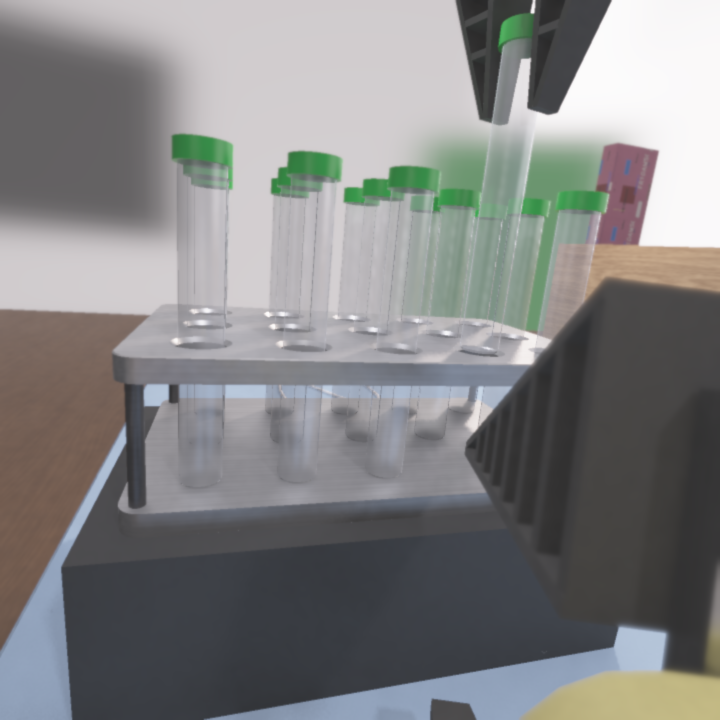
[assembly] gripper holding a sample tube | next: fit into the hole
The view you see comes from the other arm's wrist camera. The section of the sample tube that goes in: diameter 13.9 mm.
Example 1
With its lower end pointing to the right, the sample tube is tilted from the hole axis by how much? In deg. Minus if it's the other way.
-0.3
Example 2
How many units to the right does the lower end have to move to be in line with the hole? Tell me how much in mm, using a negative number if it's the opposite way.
0.1
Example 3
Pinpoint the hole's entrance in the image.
(478, 350)
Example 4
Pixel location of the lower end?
(478, 350)
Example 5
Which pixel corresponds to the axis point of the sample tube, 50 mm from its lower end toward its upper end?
(500, 208)
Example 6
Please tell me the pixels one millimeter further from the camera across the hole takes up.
0.5
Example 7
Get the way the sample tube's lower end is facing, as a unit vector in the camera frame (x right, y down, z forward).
[-0.09, 0.97, 0.22]
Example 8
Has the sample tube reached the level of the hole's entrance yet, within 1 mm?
yes
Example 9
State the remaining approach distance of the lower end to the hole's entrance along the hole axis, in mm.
0.2 mm
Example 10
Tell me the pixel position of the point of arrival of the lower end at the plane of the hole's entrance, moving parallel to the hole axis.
(478, 350)
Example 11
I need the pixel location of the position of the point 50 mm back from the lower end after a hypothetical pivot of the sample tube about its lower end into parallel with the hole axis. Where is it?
(499, 207)
